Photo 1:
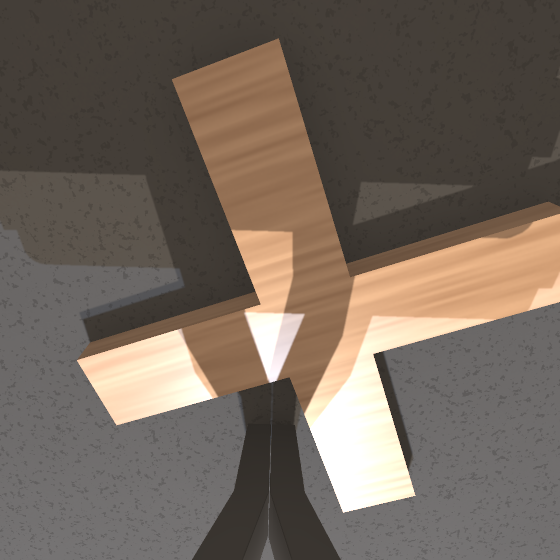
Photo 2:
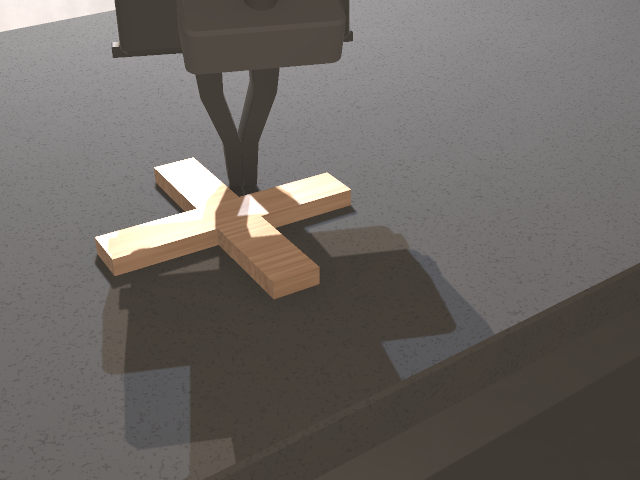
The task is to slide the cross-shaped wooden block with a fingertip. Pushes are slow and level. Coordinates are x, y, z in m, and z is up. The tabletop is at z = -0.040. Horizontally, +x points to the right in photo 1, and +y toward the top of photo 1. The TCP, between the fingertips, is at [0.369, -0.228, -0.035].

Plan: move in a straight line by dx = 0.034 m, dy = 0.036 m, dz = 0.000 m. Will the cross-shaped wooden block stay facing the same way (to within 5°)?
No.

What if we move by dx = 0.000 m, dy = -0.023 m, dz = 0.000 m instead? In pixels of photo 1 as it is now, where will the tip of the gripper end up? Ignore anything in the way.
[271, 495]

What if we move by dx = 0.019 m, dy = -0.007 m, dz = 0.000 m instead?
[324, 461]
